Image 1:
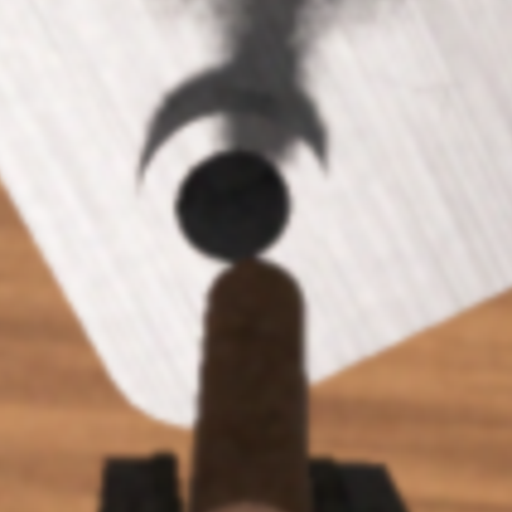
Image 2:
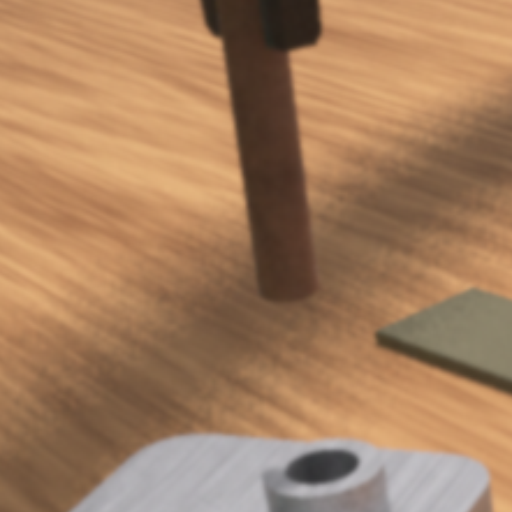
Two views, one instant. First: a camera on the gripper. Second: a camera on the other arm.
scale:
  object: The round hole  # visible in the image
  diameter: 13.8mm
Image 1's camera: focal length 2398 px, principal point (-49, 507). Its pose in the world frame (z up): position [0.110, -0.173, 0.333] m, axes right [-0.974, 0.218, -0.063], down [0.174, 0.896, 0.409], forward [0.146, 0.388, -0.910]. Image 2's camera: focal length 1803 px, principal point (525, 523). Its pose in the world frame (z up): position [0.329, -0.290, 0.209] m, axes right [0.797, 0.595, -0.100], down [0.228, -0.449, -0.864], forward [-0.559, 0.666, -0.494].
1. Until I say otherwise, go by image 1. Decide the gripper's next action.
Tilt the held dowel's rear end 3.5° right, pivoting on its tip. Then guide it straight in.
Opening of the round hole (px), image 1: (233, 206)
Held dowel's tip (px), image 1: (255, 306)
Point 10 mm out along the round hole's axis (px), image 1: (236, 233)
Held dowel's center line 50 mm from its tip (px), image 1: (249, 504)
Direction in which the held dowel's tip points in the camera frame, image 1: [0.12, -0.41, 0.90]
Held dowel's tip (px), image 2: (289, 289)
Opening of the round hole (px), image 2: (322, 466)
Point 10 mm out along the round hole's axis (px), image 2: (313, 417)
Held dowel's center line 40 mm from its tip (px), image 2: (257, 63)
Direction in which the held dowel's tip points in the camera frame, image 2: [0.06, 0.84, 0.53]
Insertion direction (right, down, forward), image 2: [0.10, 0.86, 0.49]
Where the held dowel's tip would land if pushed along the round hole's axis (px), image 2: (320, 465)
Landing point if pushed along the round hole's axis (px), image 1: (239, 207)
